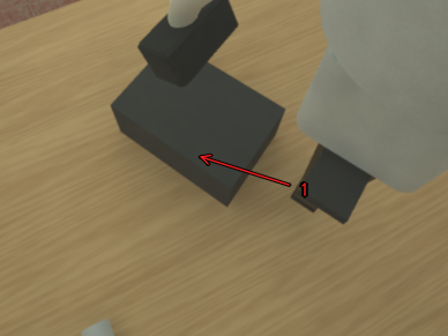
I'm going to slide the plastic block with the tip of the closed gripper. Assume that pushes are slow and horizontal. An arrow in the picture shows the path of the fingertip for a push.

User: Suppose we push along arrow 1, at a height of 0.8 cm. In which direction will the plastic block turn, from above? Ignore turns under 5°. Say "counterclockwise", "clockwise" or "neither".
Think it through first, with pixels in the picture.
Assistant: The push goes from [289, 184] to [201, 156].
In the picture, it goes mostly left.
The center of mass is at [197, 121]. Projected to the push's height, it's at [198, 129].
The push's line passes below the center of mass.
Pushing left, below the center of mass, turns it clockwise.
Answer: clockwise
